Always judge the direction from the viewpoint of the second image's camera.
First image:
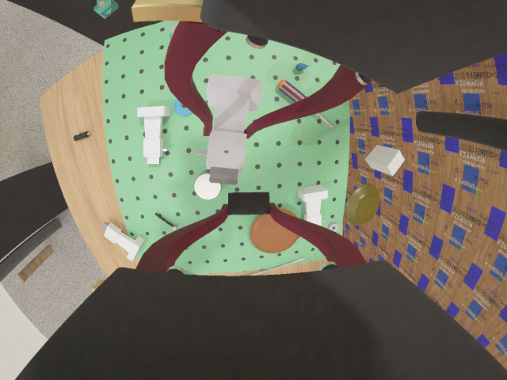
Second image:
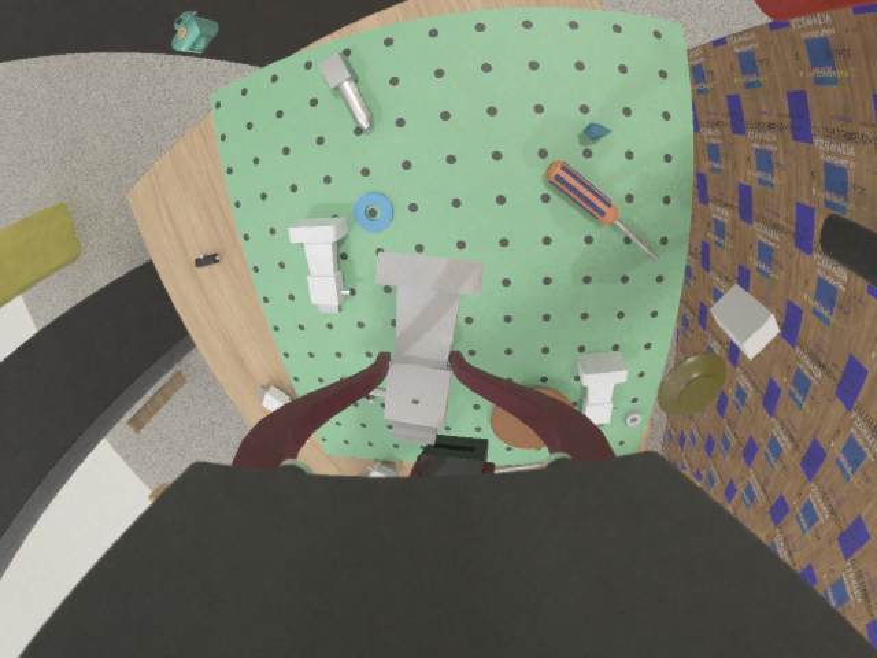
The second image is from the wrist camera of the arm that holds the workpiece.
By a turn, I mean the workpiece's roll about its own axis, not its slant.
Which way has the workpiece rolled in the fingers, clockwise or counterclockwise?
Clockwise
